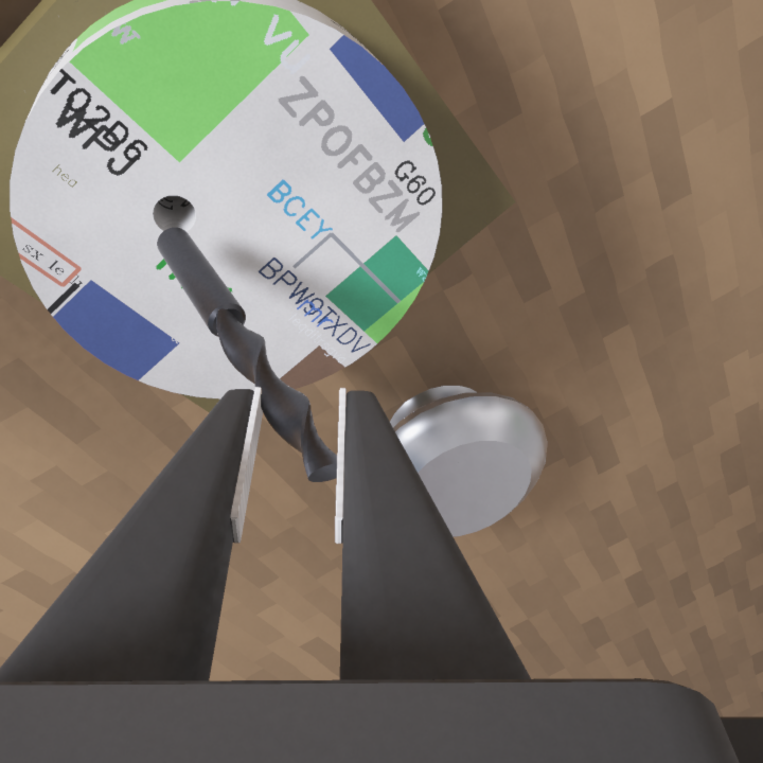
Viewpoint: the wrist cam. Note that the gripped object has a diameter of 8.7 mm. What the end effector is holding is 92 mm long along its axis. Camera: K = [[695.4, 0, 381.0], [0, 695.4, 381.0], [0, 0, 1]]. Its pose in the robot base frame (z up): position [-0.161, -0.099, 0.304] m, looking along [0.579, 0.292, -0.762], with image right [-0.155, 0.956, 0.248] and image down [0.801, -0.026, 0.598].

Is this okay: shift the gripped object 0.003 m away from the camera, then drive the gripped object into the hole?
No. That move goes the wrong way. Swing the gripped object's tail end 15° left, pivoting on its leading end. Move the gripped object 0.003 m towards the camera. Then slide it straight in.

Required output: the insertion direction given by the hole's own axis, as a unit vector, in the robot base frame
[0.00, 0.00, -1.00]

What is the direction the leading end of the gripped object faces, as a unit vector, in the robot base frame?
[0.01, -0.26, -0.96]

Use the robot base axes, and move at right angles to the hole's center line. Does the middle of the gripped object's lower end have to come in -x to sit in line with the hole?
Yes

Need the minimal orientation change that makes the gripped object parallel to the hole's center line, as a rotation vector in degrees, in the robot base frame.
[15, 0, 0]

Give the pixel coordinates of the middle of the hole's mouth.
(174, 215)

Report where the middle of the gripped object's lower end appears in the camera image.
(173, 241)

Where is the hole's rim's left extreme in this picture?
(152, 214)

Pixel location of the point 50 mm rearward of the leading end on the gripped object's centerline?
(242, 343)

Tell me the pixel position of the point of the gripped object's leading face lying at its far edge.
(173, 253)

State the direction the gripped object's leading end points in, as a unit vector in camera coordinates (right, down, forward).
[-0.49, -0.56, 0.66]

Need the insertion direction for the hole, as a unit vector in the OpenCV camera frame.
[-0.25, -0.60, 0.76]

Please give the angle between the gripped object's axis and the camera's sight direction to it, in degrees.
30°

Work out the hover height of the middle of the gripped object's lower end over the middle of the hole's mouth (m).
0.009 m

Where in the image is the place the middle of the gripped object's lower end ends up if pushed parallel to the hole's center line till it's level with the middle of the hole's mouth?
(172, 227)

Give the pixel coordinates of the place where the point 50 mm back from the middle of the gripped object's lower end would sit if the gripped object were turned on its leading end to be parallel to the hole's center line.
(177, 350)

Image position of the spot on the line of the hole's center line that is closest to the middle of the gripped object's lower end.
(175, 229)
